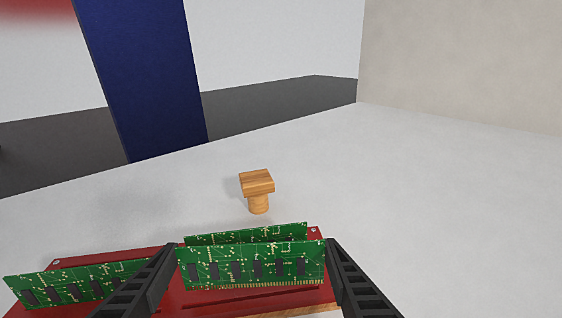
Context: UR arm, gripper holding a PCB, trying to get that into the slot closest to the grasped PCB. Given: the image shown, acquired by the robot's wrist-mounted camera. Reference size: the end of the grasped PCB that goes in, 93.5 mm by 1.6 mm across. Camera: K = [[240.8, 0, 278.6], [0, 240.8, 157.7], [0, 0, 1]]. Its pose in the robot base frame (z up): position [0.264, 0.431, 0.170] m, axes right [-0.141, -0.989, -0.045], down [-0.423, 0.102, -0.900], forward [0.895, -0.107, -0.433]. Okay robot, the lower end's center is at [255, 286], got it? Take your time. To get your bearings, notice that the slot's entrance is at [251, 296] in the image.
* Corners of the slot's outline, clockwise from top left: [184, 304], [315, 285], [316, 288], [183, 308]
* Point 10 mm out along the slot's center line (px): [250, 287]
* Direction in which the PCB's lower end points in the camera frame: [0.05, 0.92, 0.39]
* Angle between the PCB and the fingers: 87°
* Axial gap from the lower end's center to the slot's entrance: 9 mm
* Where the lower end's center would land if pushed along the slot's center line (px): [256, 295]
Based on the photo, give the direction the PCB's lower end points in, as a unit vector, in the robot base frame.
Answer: [-0.05, 0.01, -1.00]
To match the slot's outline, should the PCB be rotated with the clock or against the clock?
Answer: against
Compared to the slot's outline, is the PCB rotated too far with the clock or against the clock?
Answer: with
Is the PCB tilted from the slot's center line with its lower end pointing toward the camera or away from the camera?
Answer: Toward
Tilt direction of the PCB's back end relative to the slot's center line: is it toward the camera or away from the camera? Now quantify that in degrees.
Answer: Away, 3°
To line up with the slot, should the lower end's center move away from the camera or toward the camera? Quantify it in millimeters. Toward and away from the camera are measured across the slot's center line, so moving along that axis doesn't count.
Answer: 0 mm
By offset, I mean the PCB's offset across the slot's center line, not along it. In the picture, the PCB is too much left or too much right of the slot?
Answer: Too much right
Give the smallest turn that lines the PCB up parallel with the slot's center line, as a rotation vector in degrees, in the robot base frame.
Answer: [0, -3, 0]
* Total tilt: 3°
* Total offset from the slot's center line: 3 mm
